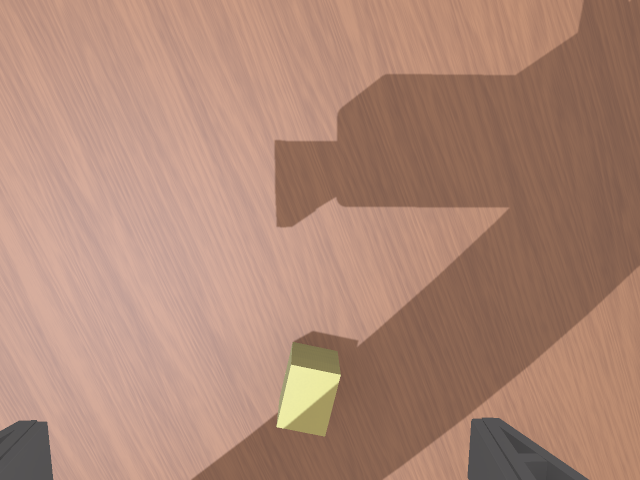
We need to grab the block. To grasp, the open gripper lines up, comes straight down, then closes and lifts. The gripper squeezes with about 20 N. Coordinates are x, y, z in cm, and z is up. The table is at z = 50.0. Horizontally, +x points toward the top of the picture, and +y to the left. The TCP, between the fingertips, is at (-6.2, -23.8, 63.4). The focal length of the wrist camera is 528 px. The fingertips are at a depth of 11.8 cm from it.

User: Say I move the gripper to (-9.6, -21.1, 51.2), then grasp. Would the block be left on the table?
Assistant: Yes.
